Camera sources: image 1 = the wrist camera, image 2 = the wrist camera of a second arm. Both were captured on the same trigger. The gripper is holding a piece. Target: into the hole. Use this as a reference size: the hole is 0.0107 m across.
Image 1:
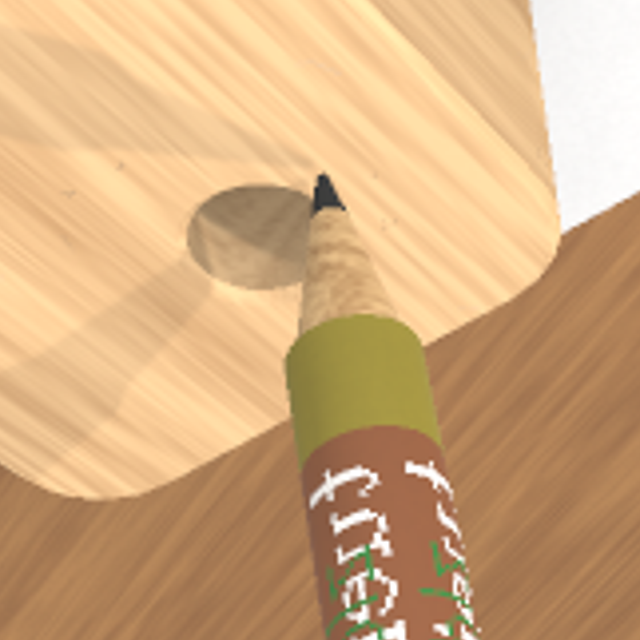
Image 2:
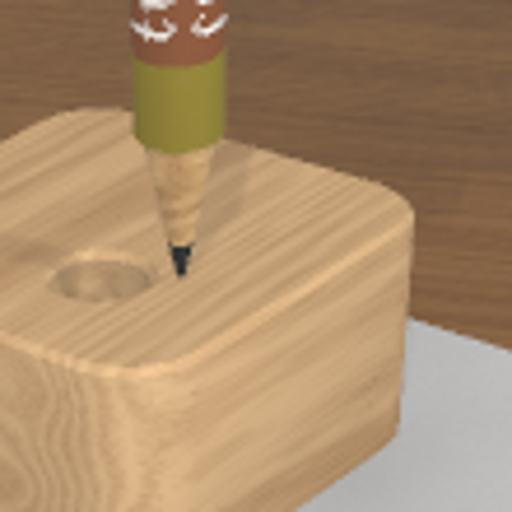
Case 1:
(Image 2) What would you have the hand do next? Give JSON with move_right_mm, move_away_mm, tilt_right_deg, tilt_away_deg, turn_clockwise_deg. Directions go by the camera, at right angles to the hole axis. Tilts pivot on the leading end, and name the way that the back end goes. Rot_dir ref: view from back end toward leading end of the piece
{"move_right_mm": -8.5, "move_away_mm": 2.4, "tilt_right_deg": 1, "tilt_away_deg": 6, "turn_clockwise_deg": 0}
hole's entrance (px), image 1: [261, 246]
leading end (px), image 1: [322, 178]
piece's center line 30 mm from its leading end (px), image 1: [381, 521]
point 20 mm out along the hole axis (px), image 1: [264, 456]
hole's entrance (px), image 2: [99, 274]
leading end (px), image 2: [180, 274]
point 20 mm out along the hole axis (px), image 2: [99, 94]
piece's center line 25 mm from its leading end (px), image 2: [178, 54]
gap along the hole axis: 1.1 mm
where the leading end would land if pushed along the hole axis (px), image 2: [180, 283]
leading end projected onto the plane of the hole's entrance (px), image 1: [322, 168]
